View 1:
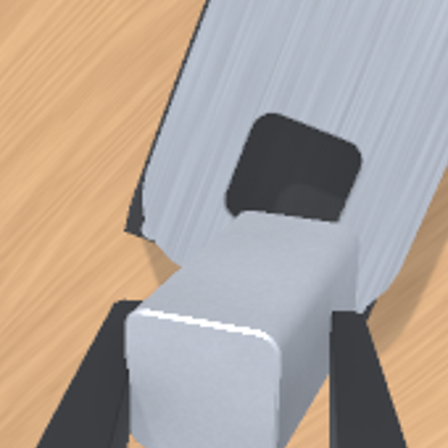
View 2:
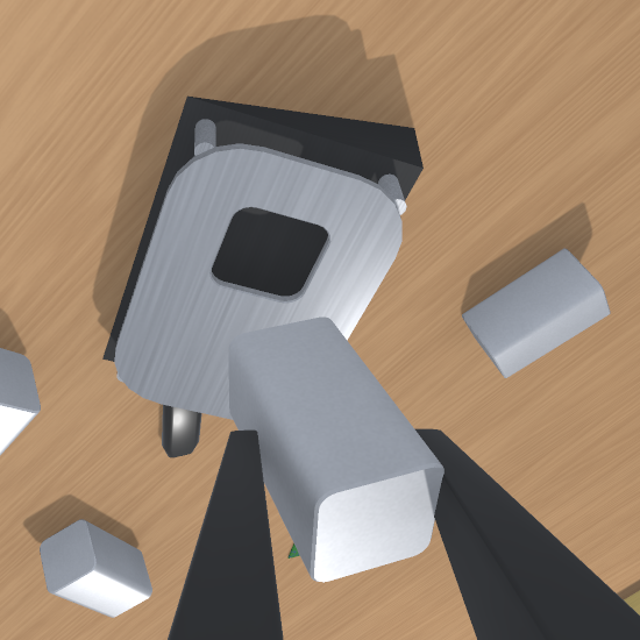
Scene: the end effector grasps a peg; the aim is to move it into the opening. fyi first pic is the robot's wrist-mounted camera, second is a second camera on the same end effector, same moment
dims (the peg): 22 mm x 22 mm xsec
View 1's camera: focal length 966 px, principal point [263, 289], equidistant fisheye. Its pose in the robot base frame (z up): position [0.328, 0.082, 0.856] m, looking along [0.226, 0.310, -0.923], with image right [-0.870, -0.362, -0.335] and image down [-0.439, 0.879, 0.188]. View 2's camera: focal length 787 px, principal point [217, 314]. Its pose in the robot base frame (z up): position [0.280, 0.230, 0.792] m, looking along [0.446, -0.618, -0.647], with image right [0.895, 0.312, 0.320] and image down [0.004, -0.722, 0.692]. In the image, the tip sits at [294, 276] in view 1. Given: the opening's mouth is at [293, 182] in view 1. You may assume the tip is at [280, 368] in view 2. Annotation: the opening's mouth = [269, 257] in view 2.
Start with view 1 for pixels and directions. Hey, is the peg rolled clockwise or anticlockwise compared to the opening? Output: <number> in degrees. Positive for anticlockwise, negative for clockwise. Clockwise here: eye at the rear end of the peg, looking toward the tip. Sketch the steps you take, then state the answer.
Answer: Across its tip, its midline runs from [236, 267] to [354, 286]
Matched to the opening, that would run from [240, 249] to [350, 304]
So it's rolled about 19° anticlockwise
=> +19

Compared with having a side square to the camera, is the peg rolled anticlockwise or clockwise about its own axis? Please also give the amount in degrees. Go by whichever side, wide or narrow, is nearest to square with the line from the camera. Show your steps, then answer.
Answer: Across its tip, its midline runs from [236, 267] to [354, 286]
Square to the camera, that would run from [246, 238] to [342, 315]
So it's rolled about 33° anticlockwise
=> 33° anticlockwise

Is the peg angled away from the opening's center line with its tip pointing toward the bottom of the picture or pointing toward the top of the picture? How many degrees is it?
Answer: 5° up

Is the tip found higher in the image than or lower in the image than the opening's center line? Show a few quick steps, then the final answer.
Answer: Tip at [294, 276], opening at [293, 182]
Gap along the axis ≈ 45.9 mm
Pushed straight in, it lands at [293, 210]
Its miss has a component of 28.7 px toward the bottom of the picture
Scale that way ≈ 4.53 px/mm
Offset = 28.7 / 4.53 = 6.3 mm
=> lower

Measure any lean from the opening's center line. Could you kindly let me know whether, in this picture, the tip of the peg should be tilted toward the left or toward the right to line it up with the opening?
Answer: The tip should be tilted toward the left.

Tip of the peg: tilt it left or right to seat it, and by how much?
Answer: Left by 18°

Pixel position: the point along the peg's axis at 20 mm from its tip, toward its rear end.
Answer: [255, 325]

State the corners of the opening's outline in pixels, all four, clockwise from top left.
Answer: [259, 106], [369, 150], [325, 254], [217, 213]

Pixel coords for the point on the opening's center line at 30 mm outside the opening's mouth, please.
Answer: [293, 217]

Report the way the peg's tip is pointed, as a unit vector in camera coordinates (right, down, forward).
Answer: [0.33, -0.38, 0.86]

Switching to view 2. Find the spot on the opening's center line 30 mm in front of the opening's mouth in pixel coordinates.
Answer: [276, 338]

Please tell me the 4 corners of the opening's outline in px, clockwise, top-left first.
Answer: [238, 203], [335, 230], [297, 305], [206, 282]

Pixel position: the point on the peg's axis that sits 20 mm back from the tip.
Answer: [320, 434]

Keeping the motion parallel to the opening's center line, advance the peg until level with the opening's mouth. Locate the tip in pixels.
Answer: [268, 236]

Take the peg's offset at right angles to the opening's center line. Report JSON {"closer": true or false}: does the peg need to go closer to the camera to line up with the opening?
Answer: {"closer": false}

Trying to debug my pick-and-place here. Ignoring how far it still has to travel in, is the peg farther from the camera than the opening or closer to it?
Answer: Closer

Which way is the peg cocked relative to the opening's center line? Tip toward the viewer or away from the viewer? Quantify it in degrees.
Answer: 4° away
